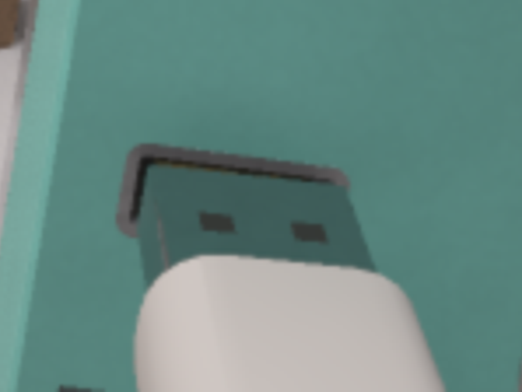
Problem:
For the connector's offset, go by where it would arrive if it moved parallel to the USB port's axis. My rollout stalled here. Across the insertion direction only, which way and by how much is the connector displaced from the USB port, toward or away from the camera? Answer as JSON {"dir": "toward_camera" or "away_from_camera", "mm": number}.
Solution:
{"dir": "toward_camera", "mm": 1.5}
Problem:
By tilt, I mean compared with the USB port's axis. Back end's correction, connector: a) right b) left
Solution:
b
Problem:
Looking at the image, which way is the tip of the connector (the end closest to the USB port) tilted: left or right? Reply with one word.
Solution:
left
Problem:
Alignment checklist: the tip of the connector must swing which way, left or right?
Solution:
right
